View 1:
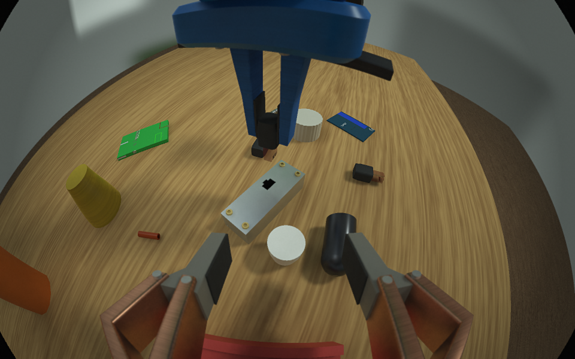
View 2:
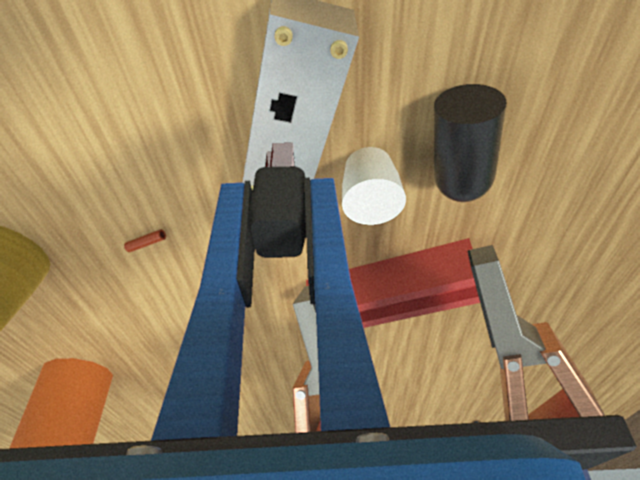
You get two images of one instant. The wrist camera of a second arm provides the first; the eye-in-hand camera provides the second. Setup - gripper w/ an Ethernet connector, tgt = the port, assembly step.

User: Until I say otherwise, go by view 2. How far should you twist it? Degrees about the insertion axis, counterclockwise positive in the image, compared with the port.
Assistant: -16.0
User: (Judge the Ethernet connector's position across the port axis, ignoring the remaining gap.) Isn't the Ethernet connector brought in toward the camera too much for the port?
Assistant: Yes
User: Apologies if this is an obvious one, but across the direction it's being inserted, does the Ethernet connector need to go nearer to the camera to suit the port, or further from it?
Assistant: further
